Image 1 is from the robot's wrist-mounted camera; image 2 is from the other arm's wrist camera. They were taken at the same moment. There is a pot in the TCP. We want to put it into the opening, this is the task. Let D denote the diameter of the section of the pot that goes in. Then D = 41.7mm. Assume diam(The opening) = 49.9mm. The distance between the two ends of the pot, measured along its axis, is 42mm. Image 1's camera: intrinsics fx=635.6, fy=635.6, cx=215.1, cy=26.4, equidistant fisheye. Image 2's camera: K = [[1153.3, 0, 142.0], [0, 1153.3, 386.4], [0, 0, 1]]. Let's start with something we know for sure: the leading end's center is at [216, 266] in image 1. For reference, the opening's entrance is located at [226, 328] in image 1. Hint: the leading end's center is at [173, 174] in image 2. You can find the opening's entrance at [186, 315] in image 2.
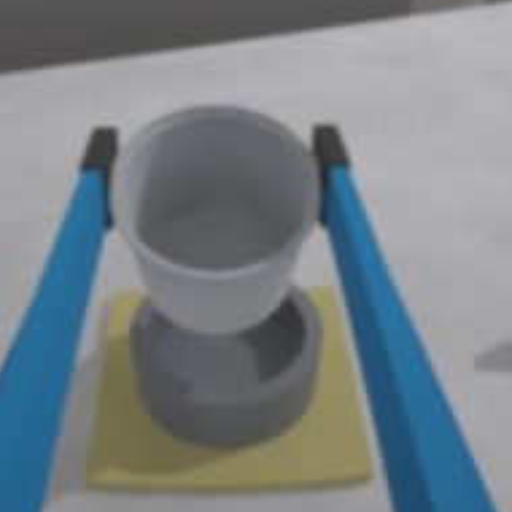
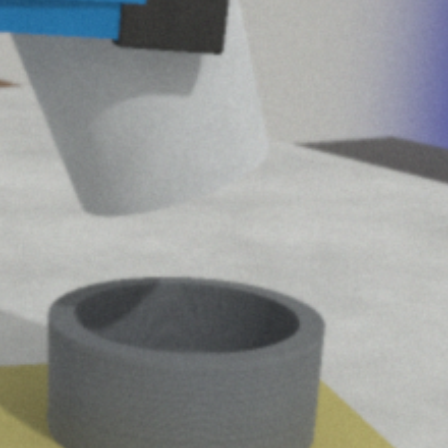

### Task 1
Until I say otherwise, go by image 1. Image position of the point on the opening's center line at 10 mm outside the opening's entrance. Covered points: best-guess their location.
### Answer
[226, 306]
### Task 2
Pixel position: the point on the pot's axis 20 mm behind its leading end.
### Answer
[216, 230]
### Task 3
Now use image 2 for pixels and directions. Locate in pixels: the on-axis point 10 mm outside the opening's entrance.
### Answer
[188, 271]
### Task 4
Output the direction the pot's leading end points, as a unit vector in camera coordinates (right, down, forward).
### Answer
[0.30, 0.85, 0.43]
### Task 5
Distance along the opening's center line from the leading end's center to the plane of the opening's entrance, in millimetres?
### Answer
31 mm
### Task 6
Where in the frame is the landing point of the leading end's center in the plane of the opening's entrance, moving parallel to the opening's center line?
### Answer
[167, 312]
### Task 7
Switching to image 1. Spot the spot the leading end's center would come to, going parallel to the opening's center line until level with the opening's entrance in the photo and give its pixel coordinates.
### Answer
[218, 336]
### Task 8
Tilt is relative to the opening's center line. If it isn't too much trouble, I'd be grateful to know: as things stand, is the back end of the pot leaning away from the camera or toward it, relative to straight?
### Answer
Toward
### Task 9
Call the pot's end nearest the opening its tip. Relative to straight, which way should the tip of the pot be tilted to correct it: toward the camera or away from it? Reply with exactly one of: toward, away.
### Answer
toward
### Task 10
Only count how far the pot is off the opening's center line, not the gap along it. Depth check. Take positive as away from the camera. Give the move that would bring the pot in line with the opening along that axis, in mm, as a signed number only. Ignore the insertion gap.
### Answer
+4
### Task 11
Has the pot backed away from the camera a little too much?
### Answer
No
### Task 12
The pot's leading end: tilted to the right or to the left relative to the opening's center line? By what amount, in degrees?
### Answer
0°
